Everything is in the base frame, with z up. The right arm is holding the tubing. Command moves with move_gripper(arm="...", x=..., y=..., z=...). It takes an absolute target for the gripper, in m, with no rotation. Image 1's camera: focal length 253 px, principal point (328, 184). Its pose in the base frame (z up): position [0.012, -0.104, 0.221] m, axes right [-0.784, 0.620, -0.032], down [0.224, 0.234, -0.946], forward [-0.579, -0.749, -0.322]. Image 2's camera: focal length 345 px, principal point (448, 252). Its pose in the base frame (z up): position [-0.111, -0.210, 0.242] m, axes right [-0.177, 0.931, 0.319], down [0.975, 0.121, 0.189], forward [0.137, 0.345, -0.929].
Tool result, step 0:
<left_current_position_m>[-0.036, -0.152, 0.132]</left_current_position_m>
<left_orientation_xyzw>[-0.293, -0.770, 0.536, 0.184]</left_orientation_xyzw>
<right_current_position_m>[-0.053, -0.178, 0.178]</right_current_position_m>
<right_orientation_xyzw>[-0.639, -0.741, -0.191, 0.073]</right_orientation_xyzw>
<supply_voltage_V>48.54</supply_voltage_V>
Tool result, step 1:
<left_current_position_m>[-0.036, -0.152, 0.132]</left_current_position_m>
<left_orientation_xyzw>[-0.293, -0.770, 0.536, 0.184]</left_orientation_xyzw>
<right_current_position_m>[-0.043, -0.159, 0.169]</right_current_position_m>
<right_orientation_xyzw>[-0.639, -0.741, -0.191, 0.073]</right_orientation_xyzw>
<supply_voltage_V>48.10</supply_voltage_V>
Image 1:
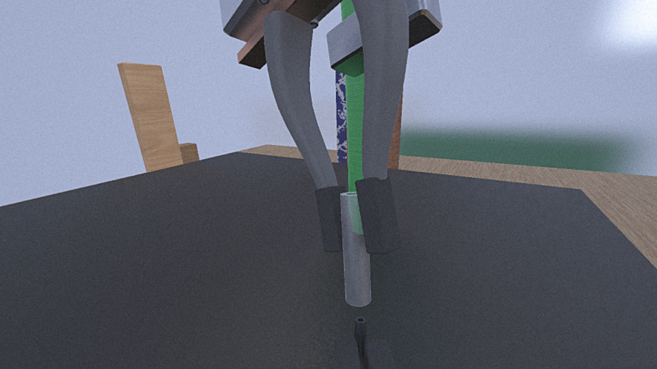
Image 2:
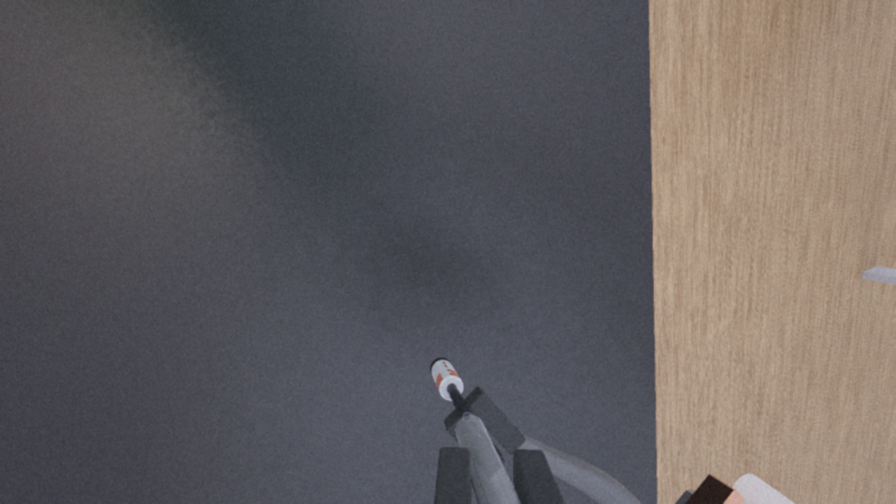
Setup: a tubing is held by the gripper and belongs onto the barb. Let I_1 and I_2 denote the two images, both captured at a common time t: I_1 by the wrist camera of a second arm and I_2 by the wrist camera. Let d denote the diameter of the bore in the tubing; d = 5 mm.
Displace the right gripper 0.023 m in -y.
move_gripper(arm="right", x=-0.043, y=-0.182, z=0.169)
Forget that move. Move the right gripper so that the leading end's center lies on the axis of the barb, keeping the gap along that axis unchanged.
move_gripper(arm="right", x=-0.043, y=-0.158, z=0.169)
